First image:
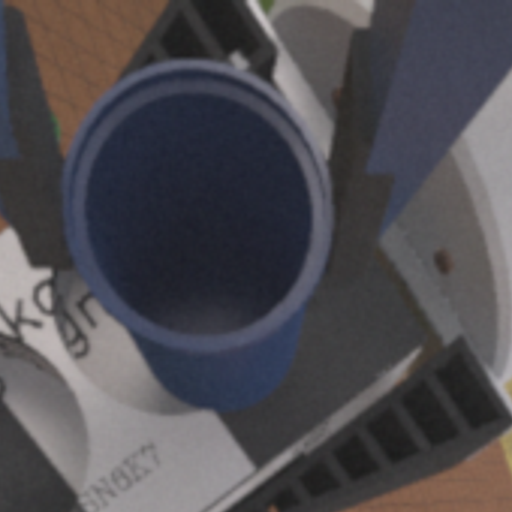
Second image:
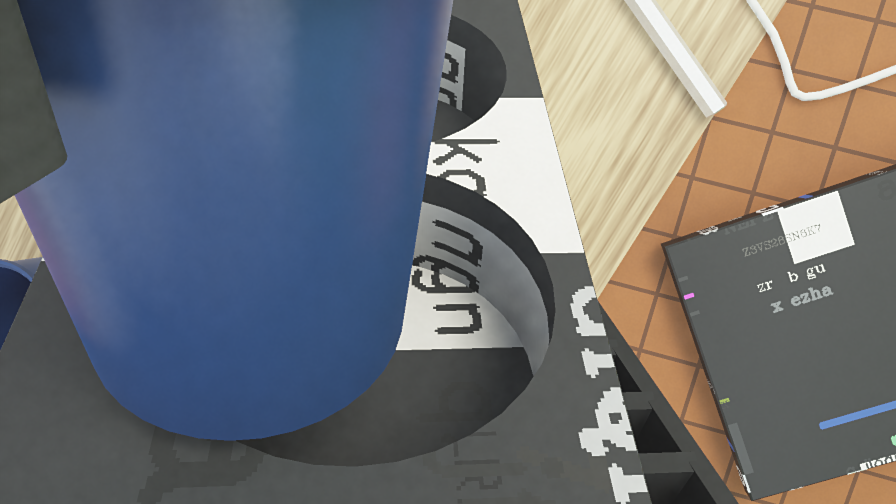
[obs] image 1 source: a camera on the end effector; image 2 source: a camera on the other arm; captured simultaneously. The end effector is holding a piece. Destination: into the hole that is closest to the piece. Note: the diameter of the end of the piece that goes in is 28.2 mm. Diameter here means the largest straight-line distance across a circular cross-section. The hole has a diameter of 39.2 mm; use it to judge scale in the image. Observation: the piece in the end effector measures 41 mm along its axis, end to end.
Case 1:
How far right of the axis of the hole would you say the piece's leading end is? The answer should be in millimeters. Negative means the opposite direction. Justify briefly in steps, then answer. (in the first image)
Leading end at x=217, y=328, hole at x=163, y=298
Gap along the axis ≈ 2.2 mm
Pushed straight in, it lands at x=217, y=332
Its miss has a component of 51.0 px right
Scale that way ≈ 5.67 px/mm
Offset = 51.0 / 5.67 = 9.0 mm
So: 9.0
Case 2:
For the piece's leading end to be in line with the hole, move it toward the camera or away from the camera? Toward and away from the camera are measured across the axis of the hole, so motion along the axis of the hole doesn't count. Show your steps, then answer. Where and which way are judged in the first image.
The first image: leading end at x=217, y=328, hole at x=163, y=298
The second image: leading end at x=252, y=308, hole at x=360, y=288
Let g be the gap along the axis, d the offset away from the first image's camera, and s the offset to the right in the first image
s ≈ 9.0 mm
In the first image it looks -5.4 mm out along the axis: 0.33 g + 0.94 d - 0.07 s = -5.4
In the second image it looks -1.1 mm out along the axis: 0.67 g - 0.45 d - 0.59 s = -1.1
Solving: g = 2.3 mm, d = -5.9 mm
So: Away
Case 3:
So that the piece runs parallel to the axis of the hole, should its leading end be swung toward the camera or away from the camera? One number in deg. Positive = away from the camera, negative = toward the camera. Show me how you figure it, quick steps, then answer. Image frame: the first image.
If it were straight, the piece would be seen about 18° from end-on
It's seen about 20° from end-on
Its tail end leans 20 - 18 = 2° away from the camera, so its leading end points toward the camera
So: 2
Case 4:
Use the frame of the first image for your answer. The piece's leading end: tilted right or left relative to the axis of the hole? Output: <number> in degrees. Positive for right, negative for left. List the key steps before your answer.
Leading end at x=217, y=328
30 mm back along its center line: x=204, y=247
If it were straight, that would be at x=218, y=255
The difference has a component of 12.7 px left
At about 7.11 px/mm, that's 12.7 / 7.11 = 1.8 mm
Its tail end leans asin(1.8 / 30) = 3° that way, so its leading end points right
So: 3
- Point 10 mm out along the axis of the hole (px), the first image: x=160, y=275
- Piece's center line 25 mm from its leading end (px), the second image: x=223, y=69
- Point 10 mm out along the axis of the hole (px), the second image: x=355, y=215
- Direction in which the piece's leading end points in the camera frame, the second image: [-0.10, 0.72, 0.68]
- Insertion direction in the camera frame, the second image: [-0.04, 0.70, 0.71]
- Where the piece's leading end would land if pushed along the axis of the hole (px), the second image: x=256, y=324
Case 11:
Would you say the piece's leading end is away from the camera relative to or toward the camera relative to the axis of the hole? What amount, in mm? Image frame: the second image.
Toward, 2.5 mm
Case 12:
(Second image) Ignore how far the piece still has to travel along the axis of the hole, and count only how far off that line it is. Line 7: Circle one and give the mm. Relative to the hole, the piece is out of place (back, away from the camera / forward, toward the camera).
Forward, toward the camera, 2.5 mm
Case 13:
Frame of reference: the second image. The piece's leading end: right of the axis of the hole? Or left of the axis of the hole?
Left
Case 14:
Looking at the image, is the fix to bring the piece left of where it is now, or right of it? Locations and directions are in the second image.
The fix is to bring it right.
